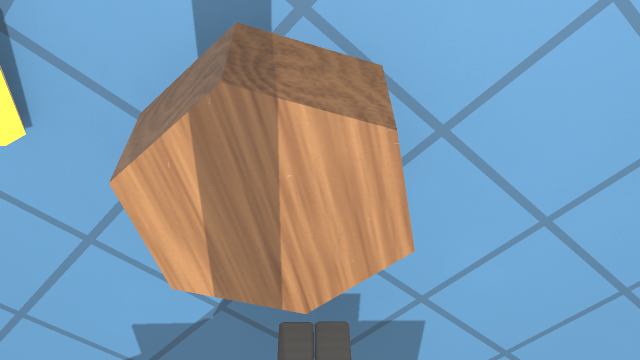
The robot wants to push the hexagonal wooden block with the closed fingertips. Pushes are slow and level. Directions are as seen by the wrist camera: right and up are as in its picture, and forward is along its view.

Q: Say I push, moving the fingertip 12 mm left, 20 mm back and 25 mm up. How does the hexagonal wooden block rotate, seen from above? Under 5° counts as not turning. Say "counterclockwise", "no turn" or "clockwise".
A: clockwise
